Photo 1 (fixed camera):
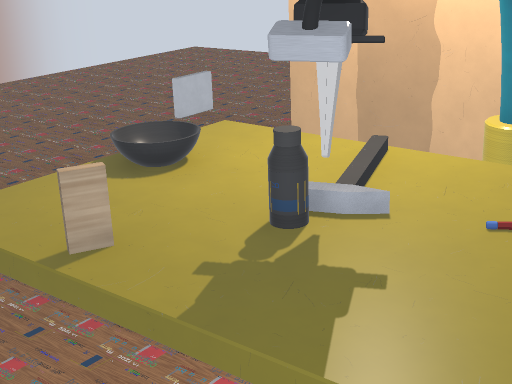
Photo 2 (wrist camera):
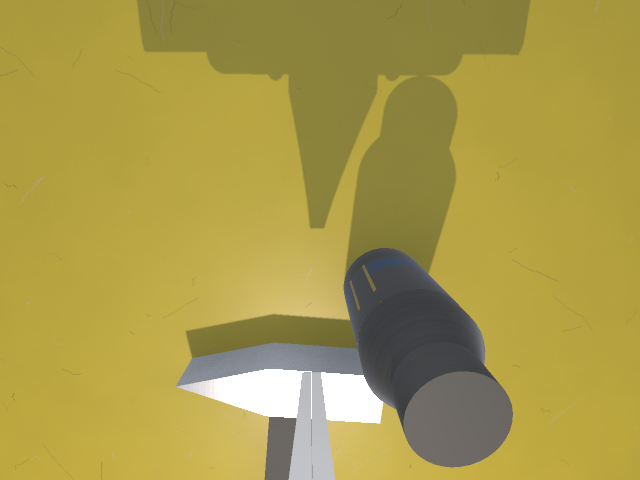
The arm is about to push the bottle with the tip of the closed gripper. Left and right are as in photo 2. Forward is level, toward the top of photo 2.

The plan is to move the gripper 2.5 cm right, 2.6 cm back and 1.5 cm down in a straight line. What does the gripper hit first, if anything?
Nothing
